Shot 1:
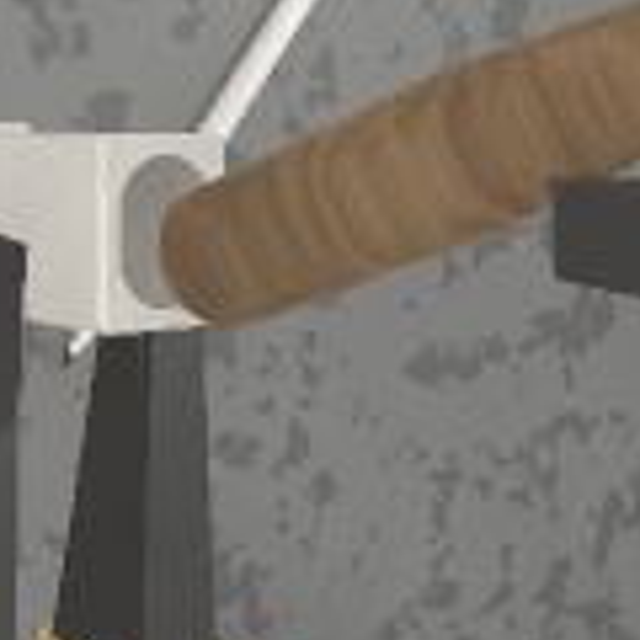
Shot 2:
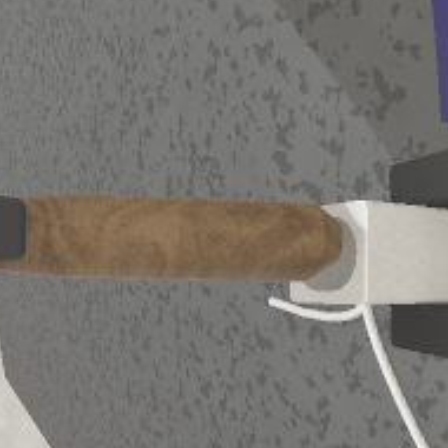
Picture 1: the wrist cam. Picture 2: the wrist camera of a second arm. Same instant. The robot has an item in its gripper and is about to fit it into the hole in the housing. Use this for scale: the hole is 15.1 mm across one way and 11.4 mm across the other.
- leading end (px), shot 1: (187, 272)
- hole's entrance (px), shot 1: (166, 232)
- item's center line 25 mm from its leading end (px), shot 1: (368, 195)
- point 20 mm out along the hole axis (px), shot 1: (310, 243)
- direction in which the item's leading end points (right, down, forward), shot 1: [-0.55, 0.31, 0.78]
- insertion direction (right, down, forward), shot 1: [-0.56, -0.01, 0.83]
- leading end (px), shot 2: (333, 243)
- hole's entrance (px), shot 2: (324, 254)
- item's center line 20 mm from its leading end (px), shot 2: (201, 239)
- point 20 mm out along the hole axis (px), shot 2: (212, 250)
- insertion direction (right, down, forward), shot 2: [0.89, 0.00, 0.46]
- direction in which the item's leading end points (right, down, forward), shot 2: [0.99, 0.02, 0.15]
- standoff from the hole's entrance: 1 mm
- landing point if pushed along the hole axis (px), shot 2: (340, 244)
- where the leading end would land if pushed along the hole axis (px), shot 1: (177, 271)

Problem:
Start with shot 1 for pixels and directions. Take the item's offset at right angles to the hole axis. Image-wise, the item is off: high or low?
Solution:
Low

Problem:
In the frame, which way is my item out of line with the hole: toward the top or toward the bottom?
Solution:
bottom

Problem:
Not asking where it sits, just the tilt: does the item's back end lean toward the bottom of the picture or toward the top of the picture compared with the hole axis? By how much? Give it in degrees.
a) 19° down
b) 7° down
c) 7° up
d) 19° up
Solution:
d

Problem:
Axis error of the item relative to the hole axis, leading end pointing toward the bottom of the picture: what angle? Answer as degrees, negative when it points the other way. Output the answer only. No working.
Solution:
19

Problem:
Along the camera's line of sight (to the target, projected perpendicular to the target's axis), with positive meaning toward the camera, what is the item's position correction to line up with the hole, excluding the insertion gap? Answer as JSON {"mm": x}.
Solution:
{"mm": 2}

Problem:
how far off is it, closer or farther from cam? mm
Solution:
farther, 2 mm

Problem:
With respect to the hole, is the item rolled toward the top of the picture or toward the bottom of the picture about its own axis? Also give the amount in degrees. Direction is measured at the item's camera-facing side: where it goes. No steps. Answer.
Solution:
19° down
